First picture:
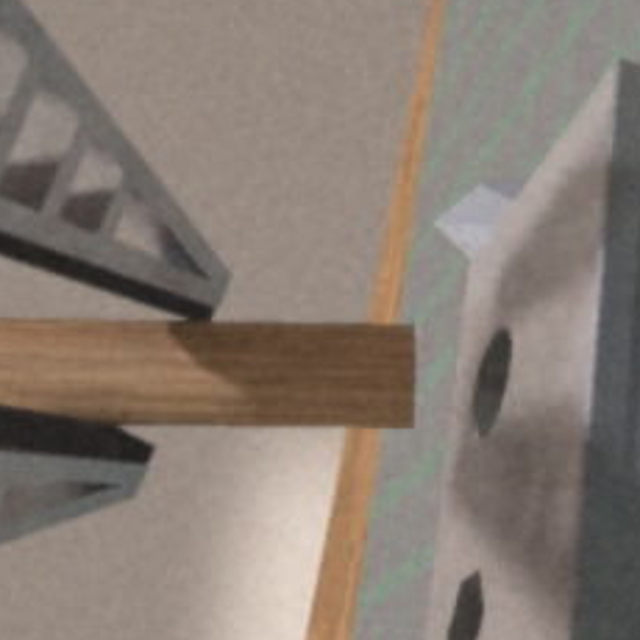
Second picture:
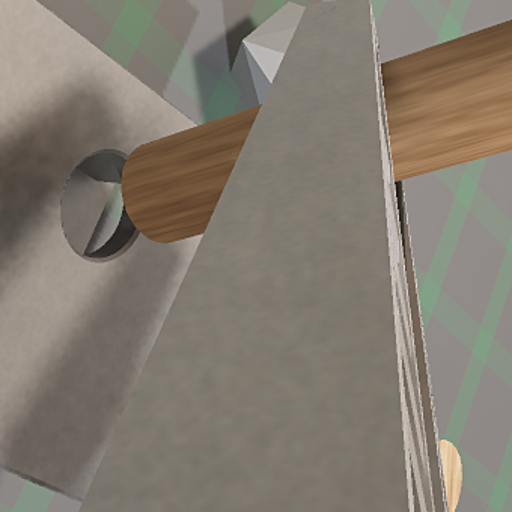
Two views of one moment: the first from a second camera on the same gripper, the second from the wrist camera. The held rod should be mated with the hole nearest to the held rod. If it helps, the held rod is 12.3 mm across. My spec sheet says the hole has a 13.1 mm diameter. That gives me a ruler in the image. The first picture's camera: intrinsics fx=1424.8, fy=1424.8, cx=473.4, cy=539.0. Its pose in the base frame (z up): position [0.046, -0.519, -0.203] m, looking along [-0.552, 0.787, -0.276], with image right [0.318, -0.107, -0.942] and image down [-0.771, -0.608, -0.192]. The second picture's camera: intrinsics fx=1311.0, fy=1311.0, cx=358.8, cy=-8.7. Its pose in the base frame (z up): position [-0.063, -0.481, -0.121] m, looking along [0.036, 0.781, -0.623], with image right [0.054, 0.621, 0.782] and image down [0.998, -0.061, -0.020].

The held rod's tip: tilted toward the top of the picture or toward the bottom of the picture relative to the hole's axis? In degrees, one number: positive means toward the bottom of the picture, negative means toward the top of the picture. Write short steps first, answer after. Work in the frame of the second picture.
Tip at (160, 192)
30 mm back along its center line: (350, 134)
If it were straight, that would be at (353, 213)
The difference has a component of 78.4 px toward the top of the picture
At about 9.42 px/mm, that's 78.4 / 9.42 = 8.3 mm
Its back end leans asin(8.3 / 30) = 16° that way, so its tip points toward the bottom of the picture
Answer: 16
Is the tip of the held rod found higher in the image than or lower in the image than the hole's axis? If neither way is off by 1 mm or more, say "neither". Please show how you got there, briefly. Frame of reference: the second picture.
Tip at (160, 192), hole at (105, 205)
Gap along the axis ≈ 8.9 mm
Pushed straight in, it lands at (111, 186)
Its miss has a component of 19.2 px toward the top of the picture
Scale that way ≈ 8.15 px/mm
Offset = 19.2 / 8.15 = 2.4 mm
Answer: higher
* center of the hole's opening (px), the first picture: (490, 383)
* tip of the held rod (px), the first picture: (413, 376)
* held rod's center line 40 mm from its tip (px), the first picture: (70, 372)
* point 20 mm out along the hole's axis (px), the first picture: (327, 344)
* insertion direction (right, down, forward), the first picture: [0.94, 0.19, 0.28]
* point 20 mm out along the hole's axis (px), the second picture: (220, 219)
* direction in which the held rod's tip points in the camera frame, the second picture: [-0.77, 0.29, 0.57]
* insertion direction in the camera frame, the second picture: [-0.78, 0.02, 0.62]
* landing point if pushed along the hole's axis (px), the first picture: (484, 392)
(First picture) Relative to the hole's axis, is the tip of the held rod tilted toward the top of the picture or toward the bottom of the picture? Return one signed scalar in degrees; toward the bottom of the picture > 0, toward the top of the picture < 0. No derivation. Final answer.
-12
